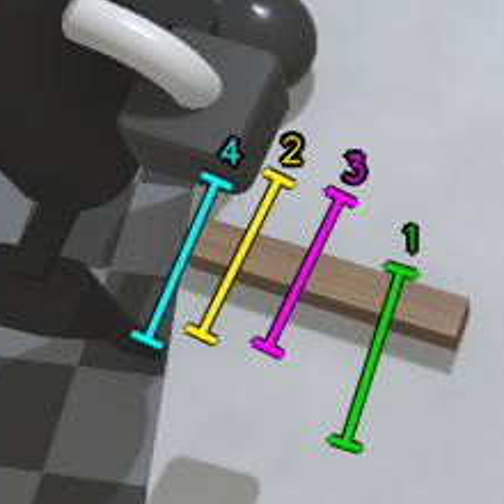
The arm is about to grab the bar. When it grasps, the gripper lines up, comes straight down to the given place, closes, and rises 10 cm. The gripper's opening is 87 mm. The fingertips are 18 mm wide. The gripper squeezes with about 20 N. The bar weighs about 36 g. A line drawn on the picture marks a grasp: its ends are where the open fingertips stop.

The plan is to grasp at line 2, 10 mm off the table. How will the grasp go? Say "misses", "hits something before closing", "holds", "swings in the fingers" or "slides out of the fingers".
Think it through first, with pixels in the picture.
Open fingertips: [201, 334] and [278, 178]
Way in: clear.
The fingers overlap it by 12 mm from their tips.
Width at the pads: 19 mm
Once gripped, the pads press on it head-on.
Weight: about 36 g
Center of mass: [326, 282], 45 mm horizontally from the middle of where it's gripped
The pads can hold that.
Answer: holds
